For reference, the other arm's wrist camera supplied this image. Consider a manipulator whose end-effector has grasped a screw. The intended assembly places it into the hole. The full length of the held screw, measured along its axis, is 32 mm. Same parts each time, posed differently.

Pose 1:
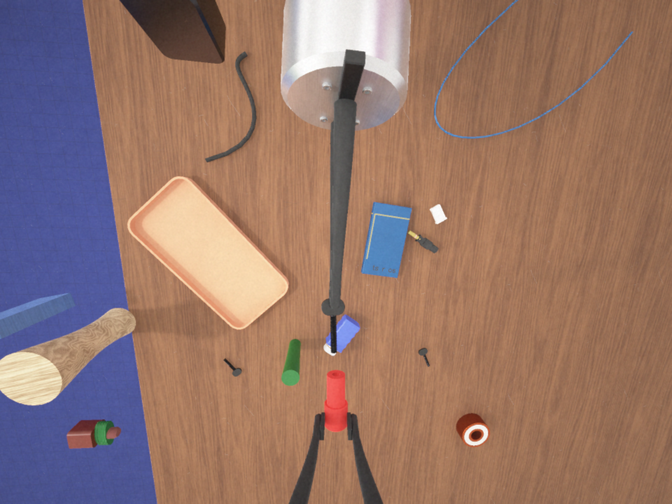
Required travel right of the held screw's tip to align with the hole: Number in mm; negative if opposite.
1.3
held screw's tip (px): [333, 352]

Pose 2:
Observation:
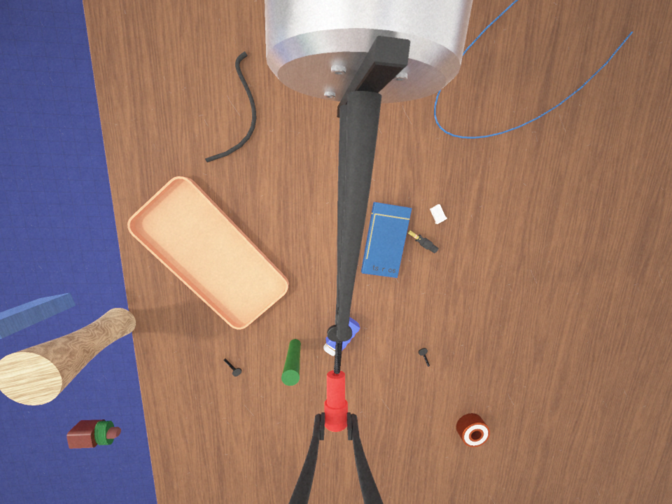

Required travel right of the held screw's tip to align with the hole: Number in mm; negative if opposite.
-0.5
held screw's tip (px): [336, 371]

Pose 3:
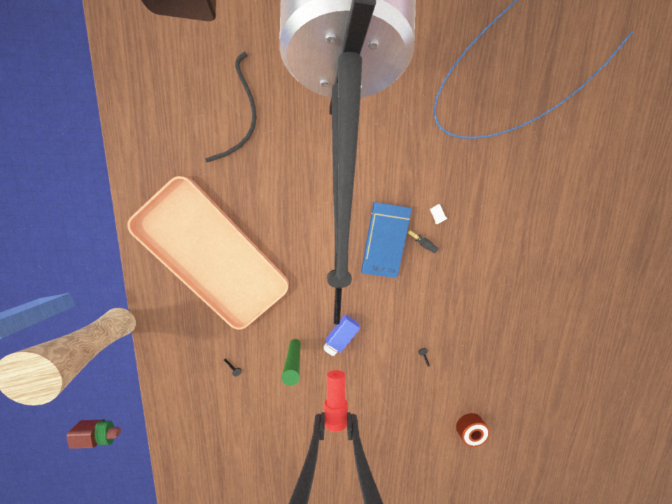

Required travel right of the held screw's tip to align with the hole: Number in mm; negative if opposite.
-0.3
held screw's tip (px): [336, 323]

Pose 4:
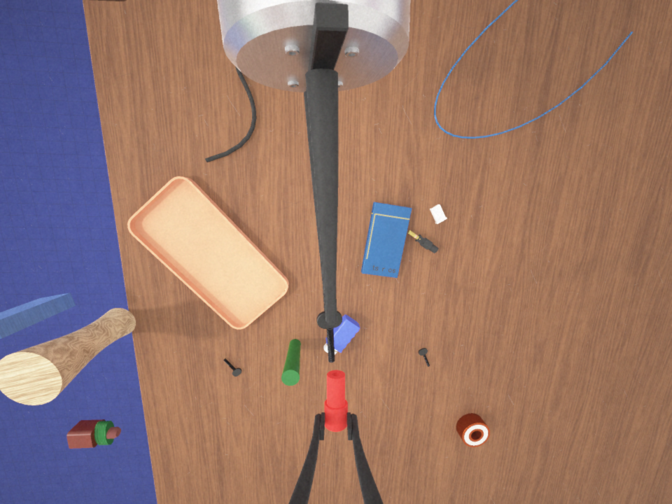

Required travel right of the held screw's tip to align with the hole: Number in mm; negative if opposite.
2.6
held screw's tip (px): [331, 360]

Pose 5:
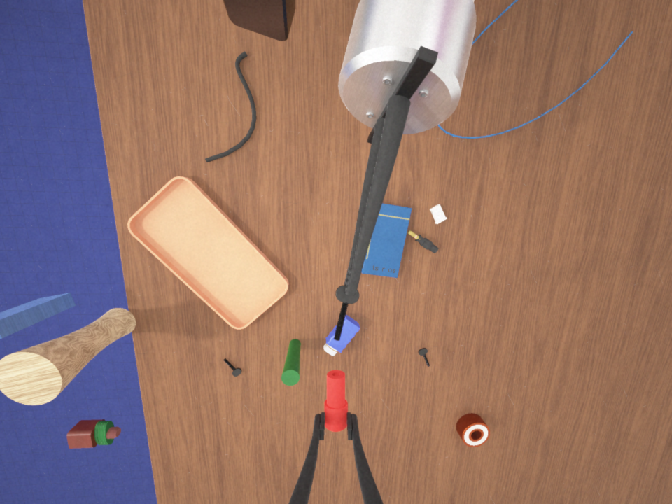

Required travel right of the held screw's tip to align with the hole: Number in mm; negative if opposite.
-0.3
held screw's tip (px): [336, 339]

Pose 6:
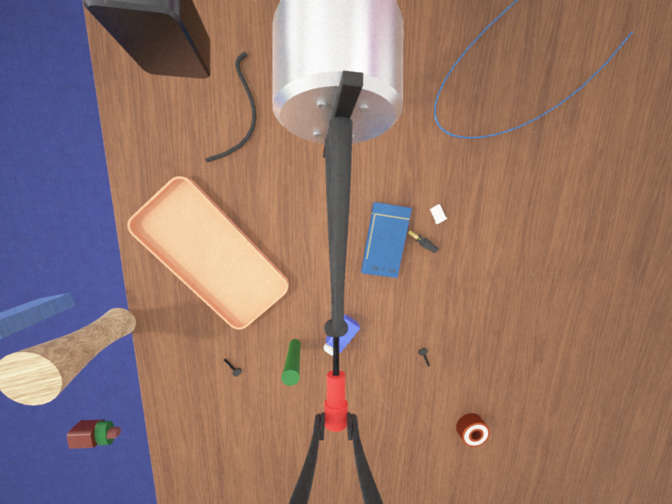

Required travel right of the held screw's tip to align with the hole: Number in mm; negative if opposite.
0.0
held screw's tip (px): [336, 374]

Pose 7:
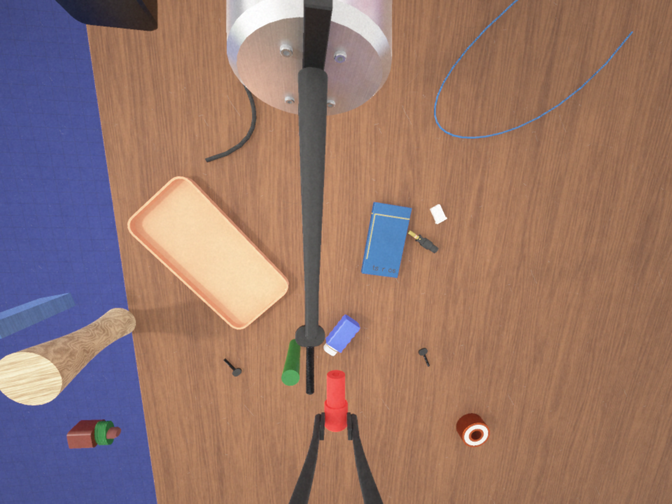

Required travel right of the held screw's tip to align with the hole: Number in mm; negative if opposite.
13.5
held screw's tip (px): [310, 392]

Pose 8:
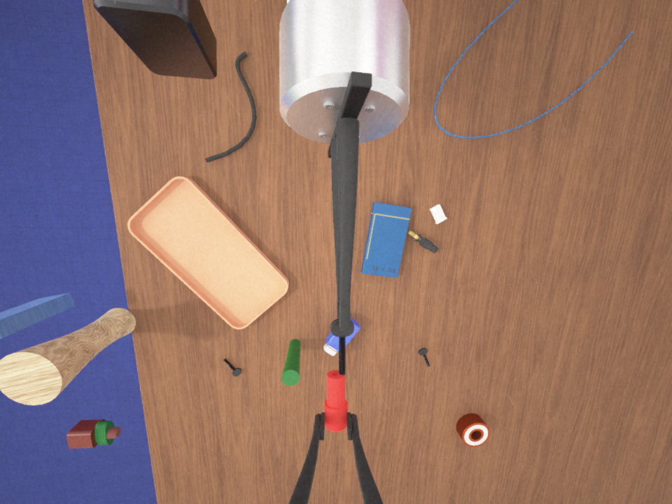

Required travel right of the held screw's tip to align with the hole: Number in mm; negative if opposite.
-3.5
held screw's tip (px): [342, 373]
